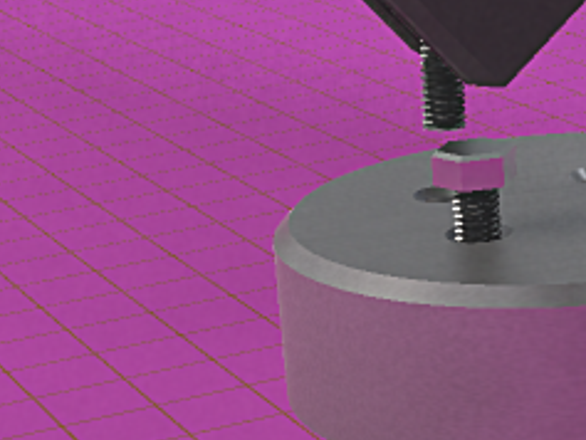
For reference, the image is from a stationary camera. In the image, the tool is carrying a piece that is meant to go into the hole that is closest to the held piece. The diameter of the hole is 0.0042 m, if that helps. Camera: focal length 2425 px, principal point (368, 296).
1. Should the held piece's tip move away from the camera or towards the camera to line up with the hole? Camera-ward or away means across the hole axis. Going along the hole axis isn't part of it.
Away
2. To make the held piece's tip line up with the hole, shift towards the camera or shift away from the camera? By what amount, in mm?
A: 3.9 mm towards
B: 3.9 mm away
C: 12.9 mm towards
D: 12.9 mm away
B
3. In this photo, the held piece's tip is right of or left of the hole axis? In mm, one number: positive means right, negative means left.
+0.4
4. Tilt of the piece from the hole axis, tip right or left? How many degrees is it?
Left, 2.3 degrees
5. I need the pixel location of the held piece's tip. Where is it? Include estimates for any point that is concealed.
(444, 127)
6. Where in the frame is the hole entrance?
(444, 193)
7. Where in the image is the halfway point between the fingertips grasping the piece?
(392, 16)
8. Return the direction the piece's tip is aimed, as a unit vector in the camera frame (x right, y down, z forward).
[0.04, 0.97, 0.26]
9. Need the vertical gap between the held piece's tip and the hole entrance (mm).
7.0 mm
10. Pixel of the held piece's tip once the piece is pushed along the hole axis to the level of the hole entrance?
(449, 205)
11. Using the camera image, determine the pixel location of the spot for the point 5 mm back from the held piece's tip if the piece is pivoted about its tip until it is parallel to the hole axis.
(440, 71)
